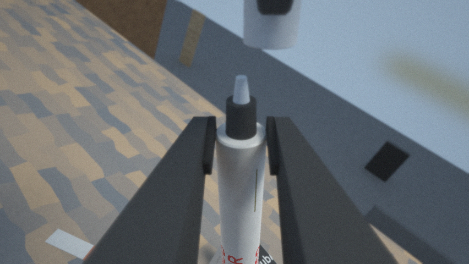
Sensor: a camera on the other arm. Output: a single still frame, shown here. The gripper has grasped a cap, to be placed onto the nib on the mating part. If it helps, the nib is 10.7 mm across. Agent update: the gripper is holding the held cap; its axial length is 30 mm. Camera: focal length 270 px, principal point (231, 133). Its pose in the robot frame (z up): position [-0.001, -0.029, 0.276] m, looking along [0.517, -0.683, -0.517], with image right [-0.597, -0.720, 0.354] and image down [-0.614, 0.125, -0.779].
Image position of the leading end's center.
(269, 42)
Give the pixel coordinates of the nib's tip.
(241, 77)
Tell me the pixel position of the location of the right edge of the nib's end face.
(246, 77)
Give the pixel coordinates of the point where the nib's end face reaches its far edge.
(241, 75)
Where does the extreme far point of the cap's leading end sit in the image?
(268, 35)
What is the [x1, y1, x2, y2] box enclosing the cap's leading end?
[243, 35, 296, 50]
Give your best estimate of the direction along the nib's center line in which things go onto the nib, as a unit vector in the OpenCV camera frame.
[0.01, 0.84, 0.55]
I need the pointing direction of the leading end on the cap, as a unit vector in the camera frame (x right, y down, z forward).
[0.01, 0.83, 0.55]
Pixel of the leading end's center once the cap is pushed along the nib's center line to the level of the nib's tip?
(267, 81)
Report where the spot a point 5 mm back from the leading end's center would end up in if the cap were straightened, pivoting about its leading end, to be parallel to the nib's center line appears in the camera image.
(270, 22)
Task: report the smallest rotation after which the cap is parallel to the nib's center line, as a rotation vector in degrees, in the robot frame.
[0, 0, 0]
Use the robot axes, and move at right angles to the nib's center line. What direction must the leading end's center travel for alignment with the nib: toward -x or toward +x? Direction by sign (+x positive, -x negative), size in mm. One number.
7.4
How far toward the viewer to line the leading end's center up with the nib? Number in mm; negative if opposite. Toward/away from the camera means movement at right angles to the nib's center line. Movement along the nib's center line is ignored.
-3.4
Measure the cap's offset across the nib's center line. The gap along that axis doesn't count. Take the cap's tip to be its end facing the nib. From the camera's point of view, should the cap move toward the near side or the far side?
Toward the far side.
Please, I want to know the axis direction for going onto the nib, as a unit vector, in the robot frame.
[-0.24, -0.28, -0.93]
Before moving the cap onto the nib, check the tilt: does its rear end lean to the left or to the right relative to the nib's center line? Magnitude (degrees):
0°
